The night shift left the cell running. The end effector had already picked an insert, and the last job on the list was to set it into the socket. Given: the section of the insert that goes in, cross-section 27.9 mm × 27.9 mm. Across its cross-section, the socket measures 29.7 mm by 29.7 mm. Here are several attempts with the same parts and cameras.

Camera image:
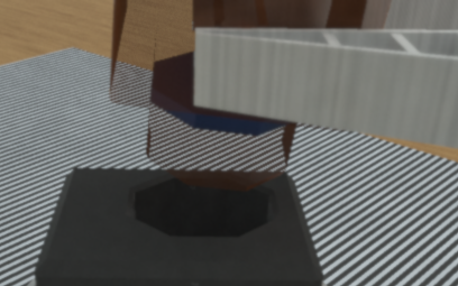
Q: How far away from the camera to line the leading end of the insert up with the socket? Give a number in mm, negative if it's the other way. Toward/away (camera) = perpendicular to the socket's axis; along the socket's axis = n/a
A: 0
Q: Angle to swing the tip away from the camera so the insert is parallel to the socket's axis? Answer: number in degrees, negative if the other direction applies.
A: -8
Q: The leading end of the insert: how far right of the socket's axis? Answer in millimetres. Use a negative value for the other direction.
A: 2
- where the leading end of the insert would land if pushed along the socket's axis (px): (213, 202)
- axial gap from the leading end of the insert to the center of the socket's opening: 11 mm

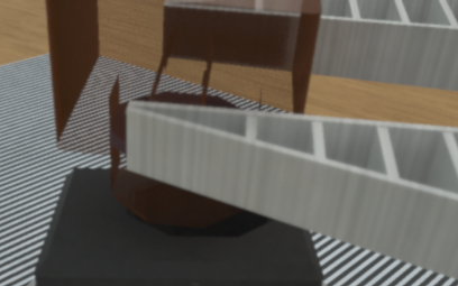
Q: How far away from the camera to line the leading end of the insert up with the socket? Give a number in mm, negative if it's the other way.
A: 1
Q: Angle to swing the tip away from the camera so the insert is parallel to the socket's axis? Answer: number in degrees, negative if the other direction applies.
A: -7
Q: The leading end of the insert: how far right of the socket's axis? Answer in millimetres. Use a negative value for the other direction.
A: -4
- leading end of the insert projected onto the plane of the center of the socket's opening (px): (182, 202)
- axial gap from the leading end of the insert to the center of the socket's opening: 3 mm

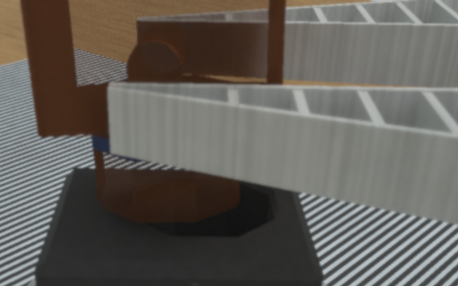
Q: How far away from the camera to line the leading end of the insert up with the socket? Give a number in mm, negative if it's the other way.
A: 4
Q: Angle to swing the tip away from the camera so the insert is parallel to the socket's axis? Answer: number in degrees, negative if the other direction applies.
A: 5
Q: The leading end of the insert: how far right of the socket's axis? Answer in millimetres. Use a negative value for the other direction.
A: -7
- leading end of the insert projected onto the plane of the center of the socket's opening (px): (170, 209)
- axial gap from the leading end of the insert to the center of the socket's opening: 3 mm

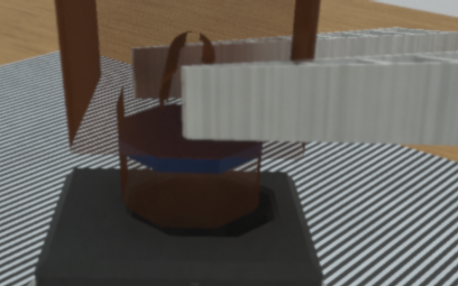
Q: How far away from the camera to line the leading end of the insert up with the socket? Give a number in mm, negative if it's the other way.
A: -1
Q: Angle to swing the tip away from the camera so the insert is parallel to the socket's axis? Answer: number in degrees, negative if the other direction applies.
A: -2
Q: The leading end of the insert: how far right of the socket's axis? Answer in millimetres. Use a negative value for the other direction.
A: -3
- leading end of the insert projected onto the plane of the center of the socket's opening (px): (191, 200)
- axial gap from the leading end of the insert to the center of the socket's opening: 1 mm
